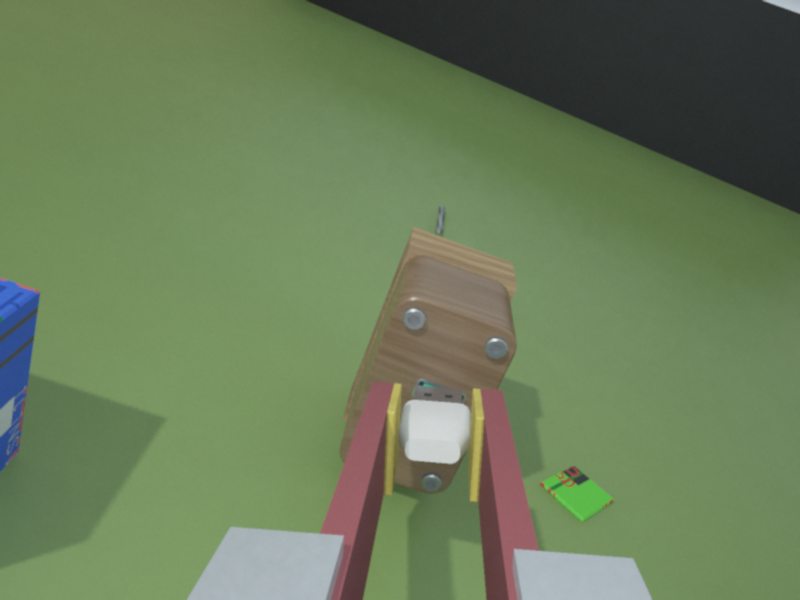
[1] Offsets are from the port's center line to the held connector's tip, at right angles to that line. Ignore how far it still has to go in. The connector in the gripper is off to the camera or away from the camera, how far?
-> To the camera, 1.3 mm.
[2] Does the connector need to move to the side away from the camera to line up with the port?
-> Yes
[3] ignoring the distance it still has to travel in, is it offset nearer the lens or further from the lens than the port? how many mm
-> nearer the lens, 1.3 mm
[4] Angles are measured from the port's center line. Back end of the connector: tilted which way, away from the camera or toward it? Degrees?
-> Toward the camera, 8°
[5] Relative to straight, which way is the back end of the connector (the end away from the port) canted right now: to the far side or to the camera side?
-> Camera side
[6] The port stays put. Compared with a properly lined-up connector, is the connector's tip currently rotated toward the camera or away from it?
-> The tip is rotated 8° away from the camera.
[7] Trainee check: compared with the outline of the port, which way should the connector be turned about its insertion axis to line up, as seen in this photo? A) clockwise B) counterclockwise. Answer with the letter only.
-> A
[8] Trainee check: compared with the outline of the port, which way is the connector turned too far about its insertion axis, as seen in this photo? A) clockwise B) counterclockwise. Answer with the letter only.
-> B
